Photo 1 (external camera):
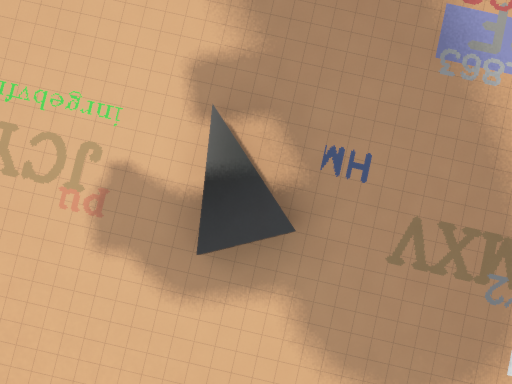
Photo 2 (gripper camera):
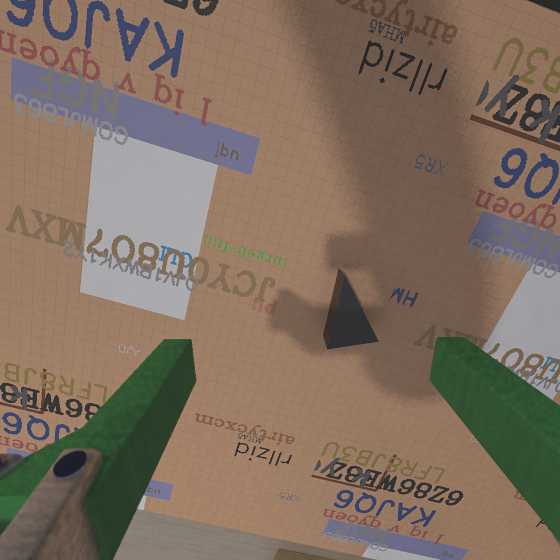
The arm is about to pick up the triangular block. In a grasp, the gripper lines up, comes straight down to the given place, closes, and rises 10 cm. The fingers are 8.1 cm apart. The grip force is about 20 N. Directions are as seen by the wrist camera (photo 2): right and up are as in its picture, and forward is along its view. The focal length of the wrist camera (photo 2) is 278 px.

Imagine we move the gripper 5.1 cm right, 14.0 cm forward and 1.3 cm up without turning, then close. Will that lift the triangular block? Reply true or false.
true
